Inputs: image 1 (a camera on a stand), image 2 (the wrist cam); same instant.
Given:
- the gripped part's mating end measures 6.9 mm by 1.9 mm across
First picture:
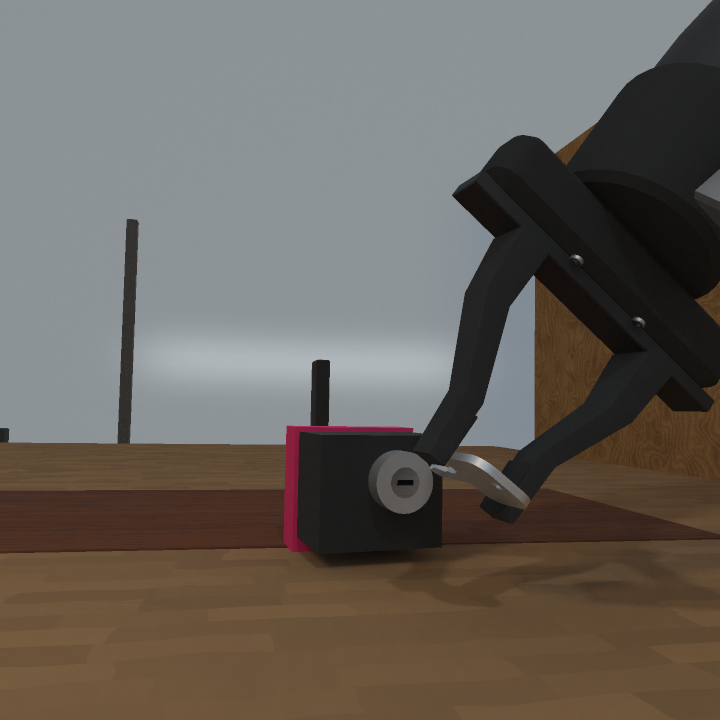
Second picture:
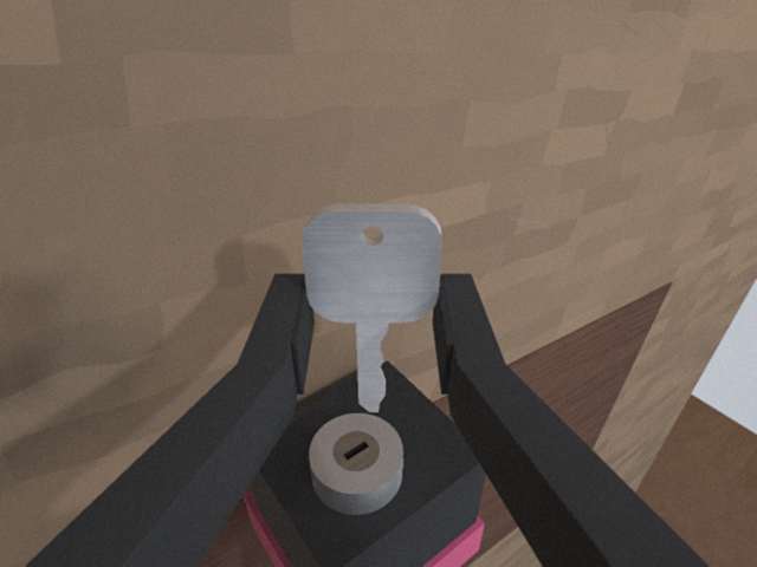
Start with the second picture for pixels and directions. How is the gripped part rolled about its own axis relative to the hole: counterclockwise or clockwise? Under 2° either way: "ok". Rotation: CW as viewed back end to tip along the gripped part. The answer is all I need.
clockwise
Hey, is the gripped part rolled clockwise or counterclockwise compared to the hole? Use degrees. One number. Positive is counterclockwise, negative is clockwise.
-37
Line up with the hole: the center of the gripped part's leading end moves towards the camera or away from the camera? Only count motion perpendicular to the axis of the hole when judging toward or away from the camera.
away
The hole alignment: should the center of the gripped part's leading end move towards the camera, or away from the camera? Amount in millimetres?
away, 7.1 mm
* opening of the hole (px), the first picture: (405, 482)
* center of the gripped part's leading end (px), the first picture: (432, 468)
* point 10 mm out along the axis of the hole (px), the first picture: (415, 485)
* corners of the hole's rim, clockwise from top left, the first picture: (397, 480), (413, 479), (413, 485), (397, 485)
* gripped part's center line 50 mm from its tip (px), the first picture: (501, 483)
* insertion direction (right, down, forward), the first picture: [-0.33, 0.05, 0.94]
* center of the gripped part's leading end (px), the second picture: (374, 408)
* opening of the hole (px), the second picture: (356, 450)
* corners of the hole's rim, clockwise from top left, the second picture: (342, 454), (364, 441), (369, 446), (347, 460)
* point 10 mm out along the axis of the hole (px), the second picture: (355, 427)
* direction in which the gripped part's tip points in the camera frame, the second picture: [0.00, 0.81, 0.59]
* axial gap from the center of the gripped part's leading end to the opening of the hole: 25.8 mm
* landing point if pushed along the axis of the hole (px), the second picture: (374, 472)
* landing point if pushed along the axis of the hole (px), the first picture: (405, 462)
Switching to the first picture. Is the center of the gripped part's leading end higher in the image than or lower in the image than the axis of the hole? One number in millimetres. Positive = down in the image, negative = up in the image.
-8.3
